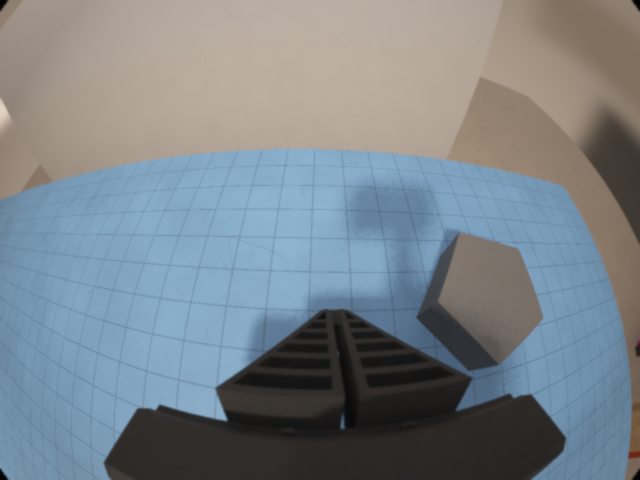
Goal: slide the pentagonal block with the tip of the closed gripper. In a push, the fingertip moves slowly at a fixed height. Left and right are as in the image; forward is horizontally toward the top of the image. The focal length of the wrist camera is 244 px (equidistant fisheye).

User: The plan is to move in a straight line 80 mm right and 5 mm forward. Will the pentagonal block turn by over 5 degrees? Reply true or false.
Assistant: false

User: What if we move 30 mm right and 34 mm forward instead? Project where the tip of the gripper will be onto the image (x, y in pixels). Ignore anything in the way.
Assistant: (381, 267)
